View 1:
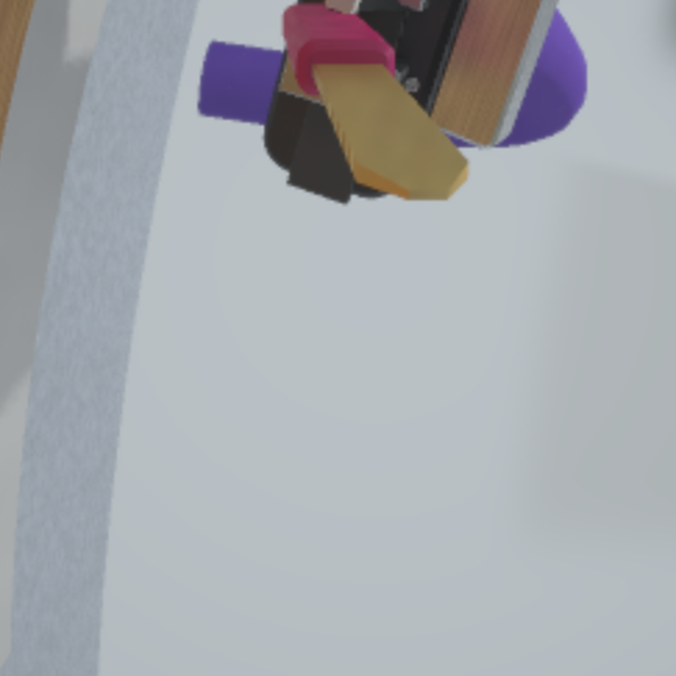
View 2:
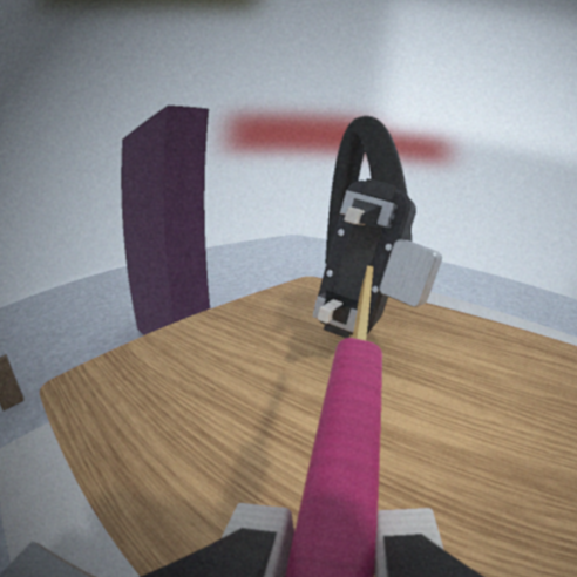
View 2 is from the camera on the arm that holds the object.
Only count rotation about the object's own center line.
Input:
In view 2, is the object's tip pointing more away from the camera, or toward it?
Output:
Away
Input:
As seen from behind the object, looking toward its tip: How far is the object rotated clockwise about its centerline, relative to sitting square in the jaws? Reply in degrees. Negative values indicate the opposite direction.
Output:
14
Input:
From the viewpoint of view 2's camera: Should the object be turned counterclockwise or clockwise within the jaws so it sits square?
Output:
Counterclockwise
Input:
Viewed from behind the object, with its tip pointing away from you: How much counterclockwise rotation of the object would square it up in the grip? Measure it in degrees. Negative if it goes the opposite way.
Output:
14
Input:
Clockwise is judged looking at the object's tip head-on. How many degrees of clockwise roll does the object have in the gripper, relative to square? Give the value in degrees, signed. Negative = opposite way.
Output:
-14
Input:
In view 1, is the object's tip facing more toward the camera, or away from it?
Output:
Toward
